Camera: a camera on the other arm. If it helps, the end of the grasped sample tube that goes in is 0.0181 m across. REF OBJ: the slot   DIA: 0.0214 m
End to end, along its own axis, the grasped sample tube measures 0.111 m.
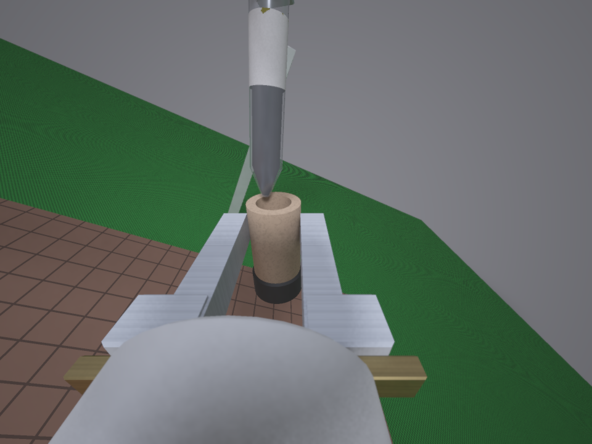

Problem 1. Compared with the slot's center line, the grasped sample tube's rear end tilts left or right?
Right
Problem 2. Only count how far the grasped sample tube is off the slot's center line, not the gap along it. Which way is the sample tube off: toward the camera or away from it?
Away from the camera, 2 mm.
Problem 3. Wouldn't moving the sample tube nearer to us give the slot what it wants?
Yes
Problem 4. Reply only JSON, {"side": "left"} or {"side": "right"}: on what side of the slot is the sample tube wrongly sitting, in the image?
{"side": "left"}
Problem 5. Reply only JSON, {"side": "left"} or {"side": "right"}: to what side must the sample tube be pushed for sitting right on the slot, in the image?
{"side": "right"}
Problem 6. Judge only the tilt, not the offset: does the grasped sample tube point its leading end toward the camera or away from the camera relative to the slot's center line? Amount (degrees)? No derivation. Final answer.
8 degrees toward
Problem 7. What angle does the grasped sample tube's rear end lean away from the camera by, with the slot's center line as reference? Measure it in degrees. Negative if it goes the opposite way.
8
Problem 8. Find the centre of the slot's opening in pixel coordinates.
(273, 202)
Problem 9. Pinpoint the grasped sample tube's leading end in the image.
(265, 196)
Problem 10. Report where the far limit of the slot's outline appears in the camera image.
(272, 195)
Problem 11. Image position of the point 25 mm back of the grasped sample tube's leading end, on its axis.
(266, 152)
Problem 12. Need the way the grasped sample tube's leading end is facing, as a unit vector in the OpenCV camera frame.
[-0.07, 0.93, 0.36]
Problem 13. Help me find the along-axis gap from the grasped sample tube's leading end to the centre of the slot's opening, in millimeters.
3
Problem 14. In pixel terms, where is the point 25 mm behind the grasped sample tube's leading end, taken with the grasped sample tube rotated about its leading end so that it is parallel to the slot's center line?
(262, 153)
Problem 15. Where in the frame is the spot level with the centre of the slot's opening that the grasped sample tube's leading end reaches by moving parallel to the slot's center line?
(266, 201)
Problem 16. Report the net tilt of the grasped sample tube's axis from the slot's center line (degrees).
9
